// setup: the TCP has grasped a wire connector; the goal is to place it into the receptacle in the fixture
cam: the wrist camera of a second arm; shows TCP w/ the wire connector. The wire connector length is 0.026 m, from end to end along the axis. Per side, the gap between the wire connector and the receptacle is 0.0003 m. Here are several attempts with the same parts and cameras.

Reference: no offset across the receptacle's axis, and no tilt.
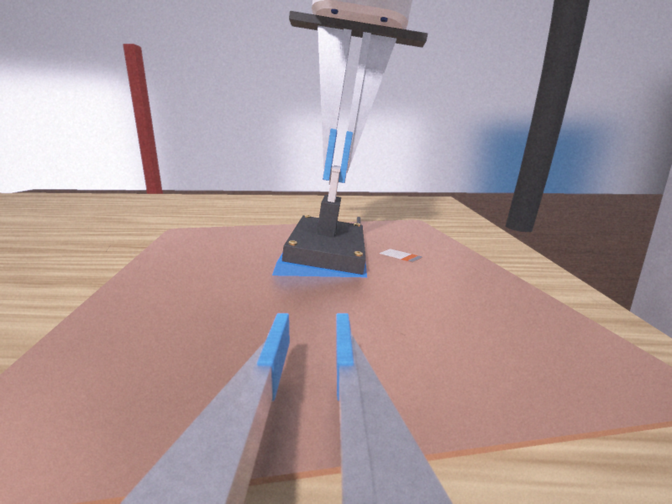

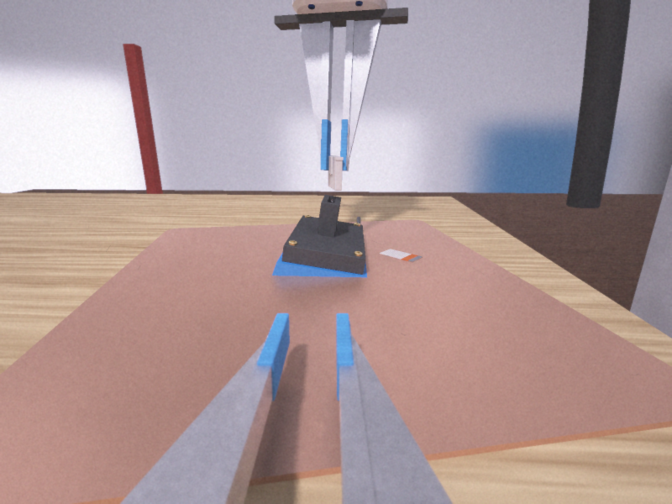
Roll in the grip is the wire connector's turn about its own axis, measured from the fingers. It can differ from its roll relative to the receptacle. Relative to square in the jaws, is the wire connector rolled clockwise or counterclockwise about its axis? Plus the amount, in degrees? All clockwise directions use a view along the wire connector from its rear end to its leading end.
Counterclockwise, 26.6°
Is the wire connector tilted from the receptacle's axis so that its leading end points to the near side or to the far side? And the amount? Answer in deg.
Near side, 0.3°
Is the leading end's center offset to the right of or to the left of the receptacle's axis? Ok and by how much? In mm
Right, 0.8 mm
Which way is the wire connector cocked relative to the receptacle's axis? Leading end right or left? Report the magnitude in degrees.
Right, 8.1°
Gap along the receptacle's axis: 7.9 mm

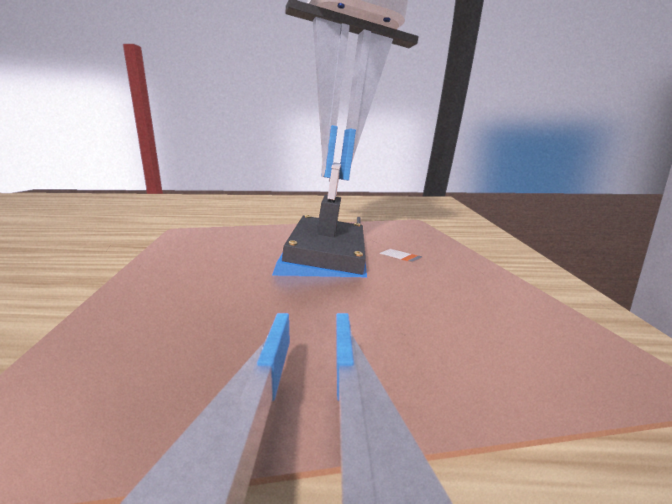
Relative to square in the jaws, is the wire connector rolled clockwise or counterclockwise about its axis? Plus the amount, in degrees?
Clockwise, 21.3°
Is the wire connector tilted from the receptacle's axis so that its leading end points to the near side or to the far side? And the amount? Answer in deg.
Far side, 0.3°
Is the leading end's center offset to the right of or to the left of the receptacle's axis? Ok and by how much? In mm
Left, 0.2 mm
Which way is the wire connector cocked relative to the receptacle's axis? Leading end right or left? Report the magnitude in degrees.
Right, 0.4°
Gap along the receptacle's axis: 2.4 mm

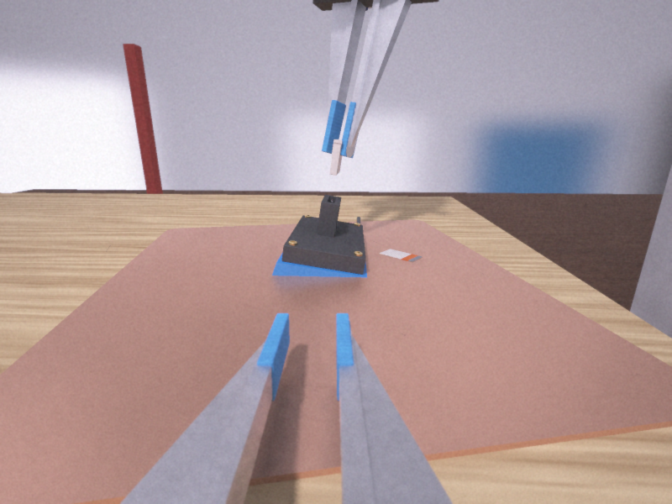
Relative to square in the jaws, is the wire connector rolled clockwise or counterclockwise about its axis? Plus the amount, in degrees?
Counterclockwise, 31.8°
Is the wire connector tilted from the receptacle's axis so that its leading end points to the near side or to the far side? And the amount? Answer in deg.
0.0°
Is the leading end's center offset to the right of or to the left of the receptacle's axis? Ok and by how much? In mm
Left, 0.9 mm
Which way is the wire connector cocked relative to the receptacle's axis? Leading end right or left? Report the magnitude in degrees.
Right, 0.1°
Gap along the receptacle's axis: 20.6 mm

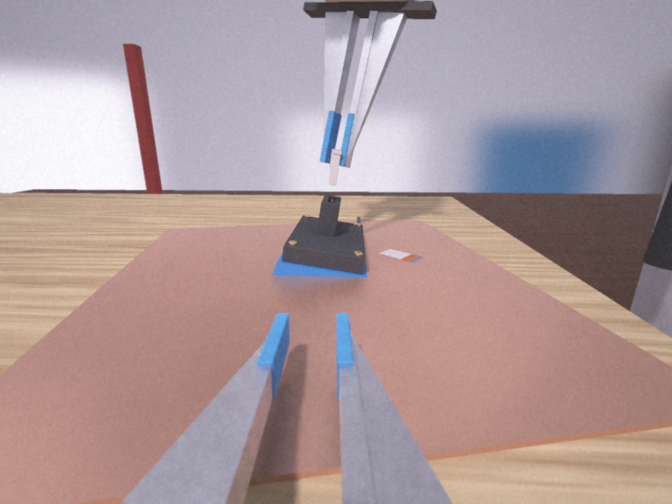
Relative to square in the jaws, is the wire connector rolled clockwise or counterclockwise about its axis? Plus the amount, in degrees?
Counterclockwise, 29.0°
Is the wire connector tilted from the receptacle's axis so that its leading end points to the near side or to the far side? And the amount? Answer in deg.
0.0°
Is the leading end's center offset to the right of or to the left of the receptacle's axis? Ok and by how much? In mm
Left, 1.7 mm
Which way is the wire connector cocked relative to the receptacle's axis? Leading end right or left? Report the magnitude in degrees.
0.0°
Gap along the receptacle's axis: 12.9 mm

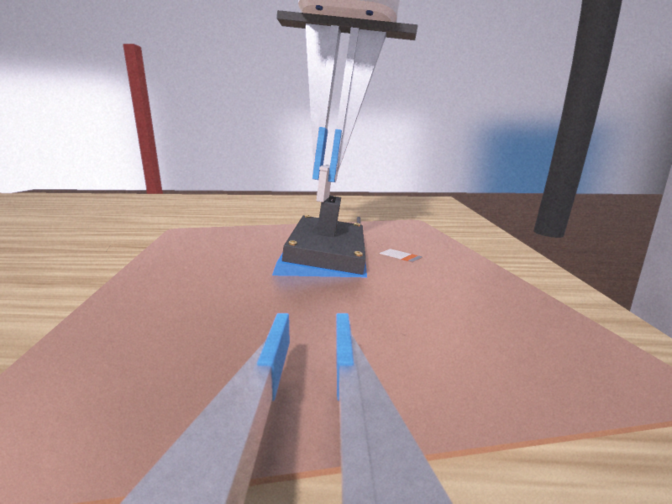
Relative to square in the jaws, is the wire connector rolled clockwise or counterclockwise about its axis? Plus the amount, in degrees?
0.0°
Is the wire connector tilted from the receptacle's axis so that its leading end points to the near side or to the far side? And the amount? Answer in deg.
Near side, 0.2°
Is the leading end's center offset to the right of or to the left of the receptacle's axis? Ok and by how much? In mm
Left, 7.1 mm
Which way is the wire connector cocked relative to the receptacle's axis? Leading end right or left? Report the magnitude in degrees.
Right, 1.2°
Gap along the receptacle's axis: 0.2 mm

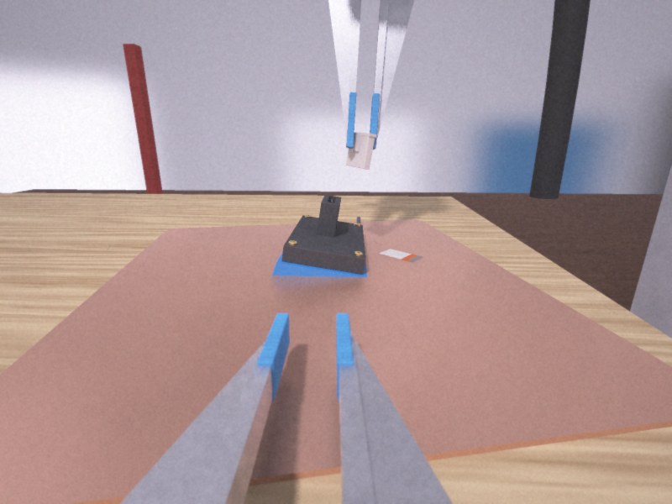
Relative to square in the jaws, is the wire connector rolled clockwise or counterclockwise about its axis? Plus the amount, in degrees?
Counterclockwise, 31.1°
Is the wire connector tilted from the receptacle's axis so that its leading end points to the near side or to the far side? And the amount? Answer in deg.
Near side, 2.7°
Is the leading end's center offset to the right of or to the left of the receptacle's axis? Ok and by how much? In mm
Right, 15.6 mm
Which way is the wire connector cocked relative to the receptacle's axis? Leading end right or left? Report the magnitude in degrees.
Right, 0.4°
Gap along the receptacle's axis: 28.3 mm

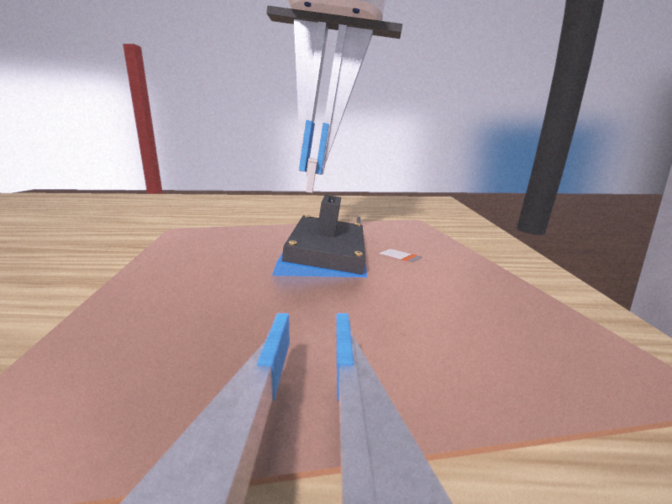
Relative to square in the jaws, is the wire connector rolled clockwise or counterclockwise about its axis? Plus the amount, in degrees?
Counterclockwise, 9.1°
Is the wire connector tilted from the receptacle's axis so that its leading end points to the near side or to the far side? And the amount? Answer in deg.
Near side, 3.3°
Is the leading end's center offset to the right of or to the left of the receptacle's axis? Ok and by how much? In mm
Left, 18.9 mm
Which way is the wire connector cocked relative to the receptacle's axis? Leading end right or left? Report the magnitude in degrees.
Left, 0.2°
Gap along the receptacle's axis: 3.3 mm
